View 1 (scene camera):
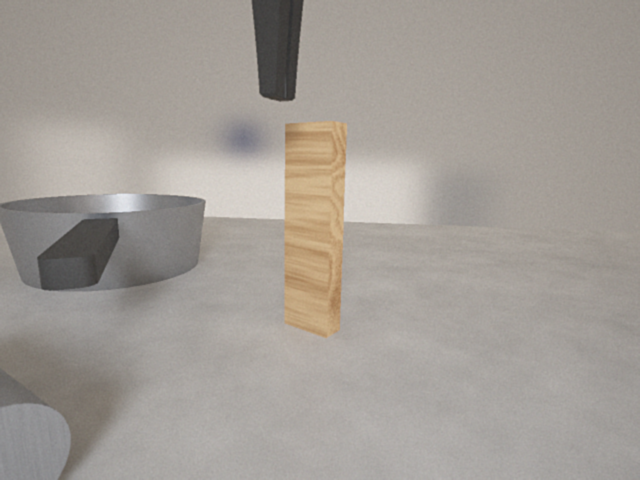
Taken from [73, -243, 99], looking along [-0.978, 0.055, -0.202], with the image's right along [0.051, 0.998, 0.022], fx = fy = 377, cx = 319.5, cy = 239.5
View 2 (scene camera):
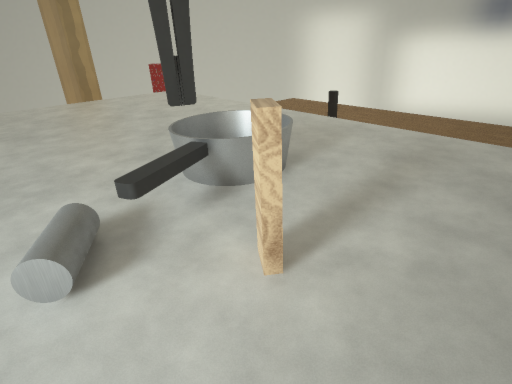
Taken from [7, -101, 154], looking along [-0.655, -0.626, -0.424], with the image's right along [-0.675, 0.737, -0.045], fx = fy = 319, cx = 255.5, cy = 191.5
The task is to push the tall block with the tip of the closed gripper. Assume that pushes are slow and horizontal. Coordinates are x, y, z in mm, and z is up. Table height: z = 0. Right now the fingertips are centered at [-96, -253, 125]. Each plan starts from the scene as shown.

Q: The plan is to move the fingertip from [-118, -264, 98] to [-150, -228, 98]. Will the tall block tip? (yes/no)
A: yes

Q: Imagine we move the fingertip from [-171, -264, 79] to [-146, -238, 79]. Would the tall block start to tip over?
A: Yes.

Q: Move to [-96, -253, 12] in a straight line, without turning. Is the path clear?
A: No

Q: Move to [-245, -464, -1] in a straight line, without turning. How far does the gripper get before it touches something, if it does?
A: About 157 mm

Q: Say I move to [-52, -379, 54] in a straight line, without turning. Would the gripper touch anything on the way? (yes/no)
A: no
